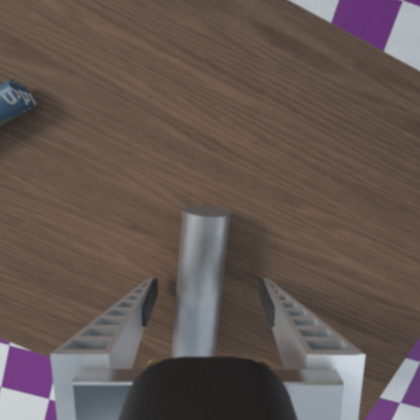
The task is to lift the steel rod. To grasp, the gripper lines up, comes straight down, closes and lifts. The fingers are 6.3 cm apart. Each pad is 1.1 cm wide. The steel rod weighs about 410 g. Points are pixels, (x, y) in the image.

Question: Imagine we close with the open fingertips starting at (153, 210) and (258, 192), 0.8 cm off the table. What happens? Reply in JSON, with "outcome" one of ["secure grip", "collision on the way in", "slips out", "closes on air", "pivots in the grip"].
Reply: {"outcome": "slips out"}
